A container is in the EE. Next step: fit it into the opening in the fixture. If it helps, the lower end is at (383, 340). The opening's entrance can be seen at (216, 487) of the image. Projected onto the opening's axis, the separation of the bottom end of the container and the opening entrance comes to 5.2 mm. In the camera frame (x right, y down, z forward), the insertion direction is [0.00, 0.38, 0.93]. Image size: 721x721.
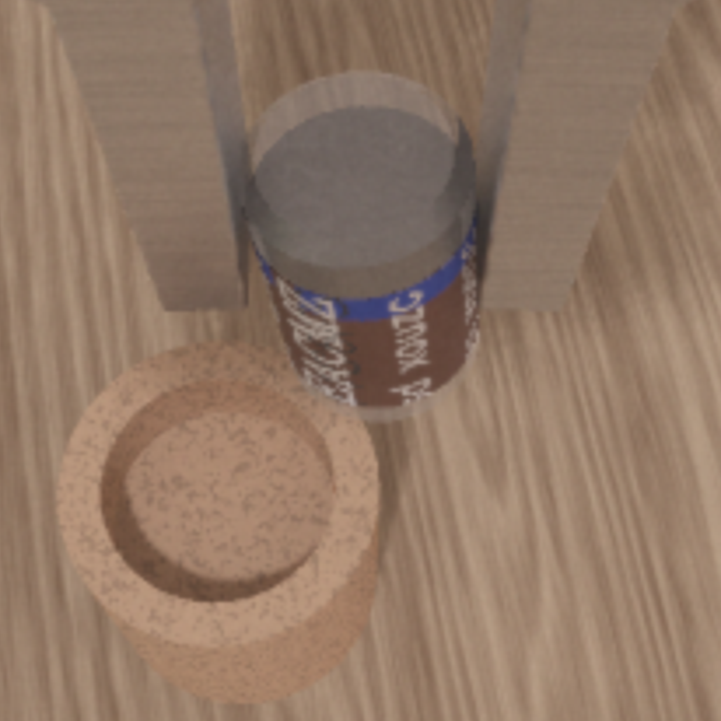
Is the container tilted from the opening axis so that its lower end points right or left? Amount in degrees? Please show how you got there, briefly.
Lower end at (383, 340)
30 mm back along its center line: (362, 208)
If it were straight, that would be at (387, 214)
The difference has a component of 24.7 px left
At about 9.69 px/mm, that's 24.7 / 9.69 = 2.5 mm
Its top leans asin(2.5 / 30) = 5° that way, so its lower end points right
Answer: right, 5°

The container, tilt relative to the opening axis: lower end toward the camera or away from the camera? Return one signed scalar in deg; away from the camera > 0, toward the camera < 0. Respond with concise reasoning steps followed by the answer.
If it were straight, the container would be seen about 26° from end-on
It's seen about 27° from end-on
Its top leans 27 - 26 = 1° away from the camera, so its lower end points toward the camera
Answer: -1

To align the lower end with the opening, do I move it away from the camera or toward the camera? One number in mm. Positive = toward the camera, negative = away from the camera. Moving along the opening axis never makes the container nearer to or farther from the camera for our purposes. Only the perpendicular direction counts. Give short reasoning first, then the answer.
Lower end at (383, 340), opening at (216, 487)
Gap along the axis ≈ 5.2 mm
Pushed straight in, it lands at (383, 357)
Its miss has a component of 110.3 px away from the camera
Scale that way ≈ 7.46 px/mm
Offset = 110.3 / 7.46 = 14.8 mm
Answer: 14.8
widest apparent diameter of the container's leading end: 158 px
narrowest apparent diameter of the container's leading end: 140 px
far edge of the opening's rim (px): (207, 380)
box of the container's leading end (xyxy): [305, 271, 462, 412]
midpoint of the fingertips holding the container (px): (362, 242)
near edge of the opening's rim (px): (227, 602)
